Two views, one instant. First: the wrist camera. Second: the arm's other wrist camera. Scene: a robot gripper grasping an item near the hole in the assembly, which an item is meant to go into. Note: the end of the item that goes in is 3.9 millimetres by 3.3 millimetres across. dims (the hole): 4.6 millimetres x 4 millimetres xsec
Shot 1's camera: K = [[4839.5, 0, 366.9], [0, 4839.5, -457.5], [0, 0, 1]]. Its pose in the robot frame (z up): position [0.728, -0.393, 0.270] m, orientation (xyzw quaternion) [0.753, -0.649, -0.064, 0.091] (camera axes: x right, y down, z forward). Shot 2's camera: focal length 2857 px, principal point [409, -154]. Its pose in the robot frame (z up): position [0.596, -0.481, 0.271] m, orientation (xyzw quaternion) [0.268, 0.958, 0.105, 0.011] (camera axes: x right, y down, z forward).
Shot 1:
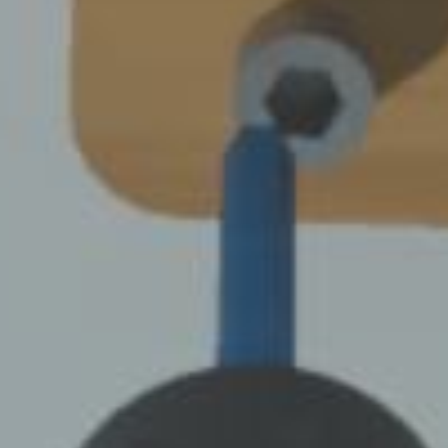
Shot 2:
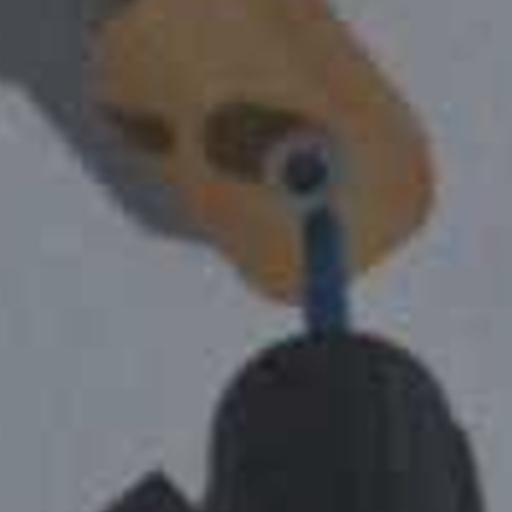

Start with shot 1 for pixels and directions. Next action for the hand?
Turn the item 2 degrees clockwise, as seen from its back end. Move the item 2.5 mm right. Then slide it straight in.
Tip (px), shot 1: [258, 154]
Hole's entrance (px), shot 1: [303, 103]
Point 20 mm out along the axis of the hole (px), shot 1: [307, 234]
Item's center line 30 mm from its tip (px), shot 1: [255, 380]
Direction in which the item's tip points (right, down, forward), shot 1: [-0.02, -0.23, 0.97]
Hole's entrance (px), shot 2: [304, 173]
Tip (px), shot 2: [321, 223]
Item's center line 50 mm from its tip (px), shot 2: [333, 449]
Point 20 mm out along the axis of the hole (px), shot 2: [304, 247]
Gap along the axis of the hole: 8.4 mm
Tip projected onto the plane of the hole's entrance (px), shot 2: [321, 193]
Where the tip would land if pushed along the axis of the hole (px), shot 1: [258, 101]
